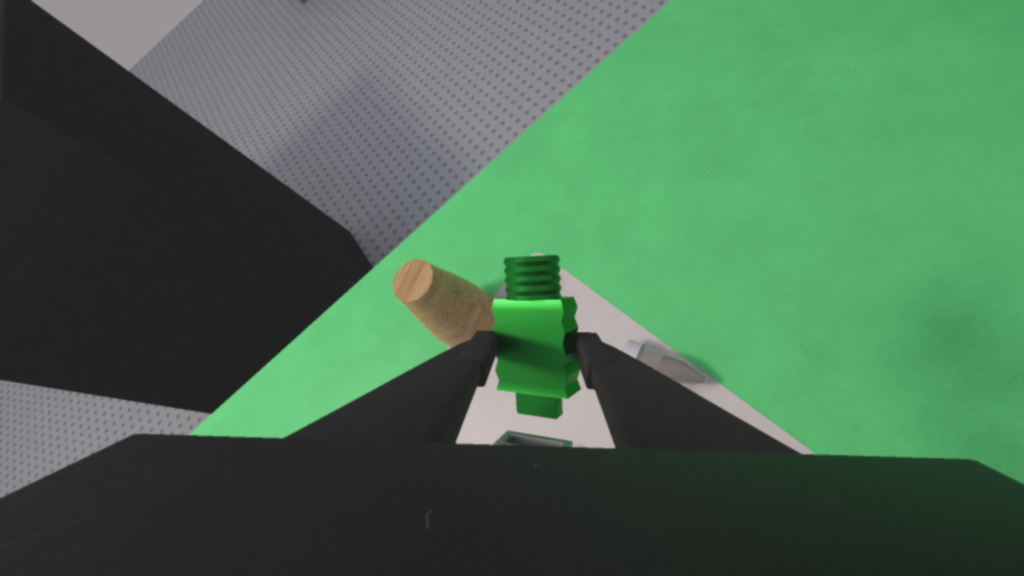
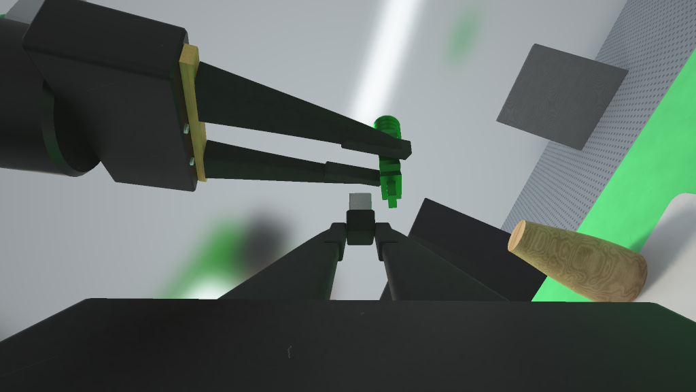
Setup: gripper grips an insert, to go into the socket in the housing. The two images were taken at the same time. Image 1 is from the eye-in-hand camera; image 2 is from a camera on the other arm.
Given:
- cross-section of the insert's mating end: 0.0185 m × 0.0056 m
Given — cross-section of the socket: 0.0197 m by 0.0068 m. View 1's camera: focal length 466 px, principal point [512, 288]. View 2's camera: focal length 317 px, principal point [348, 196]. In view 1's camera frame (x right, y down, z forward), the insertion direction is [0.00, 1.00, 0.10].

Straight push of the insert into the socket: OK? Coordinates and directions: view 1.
No. Swing the insert's rear end 3° to the right, pivoting on its tip. Twist it 8° anticlockwise, as seen from its rear end. Shift the insert 2.4 mm to the left and 22.0 mm nearer to the camera. Then push it straight in.

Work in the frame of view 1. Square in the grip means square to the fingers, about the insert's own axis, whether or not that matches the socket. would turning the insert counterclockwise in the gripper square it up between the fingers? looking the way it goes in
yes

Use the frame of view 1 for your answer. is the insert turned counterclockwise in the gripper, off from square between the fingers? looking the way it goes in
no

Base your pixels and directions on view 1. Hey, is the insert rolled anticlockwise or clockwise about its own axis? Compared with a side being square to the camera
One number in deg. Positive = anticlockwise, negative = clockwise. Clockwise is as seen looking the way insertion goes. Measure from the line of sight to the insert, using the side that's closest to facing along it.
-28
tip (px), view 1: [539, 414]
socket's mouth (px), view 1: [533, 442]
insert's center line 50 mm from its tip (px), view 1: [533, 291]
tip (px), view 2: [392, 202]
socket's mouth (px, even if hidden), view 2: [359, 201]
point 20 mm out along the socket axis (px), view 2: [358, 174]
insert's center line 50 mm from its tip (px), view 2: [387, 140]
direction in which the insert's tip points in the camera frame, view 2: [0.01, 0.88, -0.48]
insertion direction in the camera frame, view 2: [0.01, 0.90, -0.43]
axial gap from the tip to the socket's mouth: 2.0 mm
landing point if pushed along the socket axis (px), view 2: [392, 204]
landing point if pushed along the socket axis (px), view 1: [539, 419]

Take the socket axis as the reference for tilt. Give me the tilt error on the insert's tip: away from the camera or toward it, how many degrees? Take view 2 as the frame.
Toward the camera, 3°
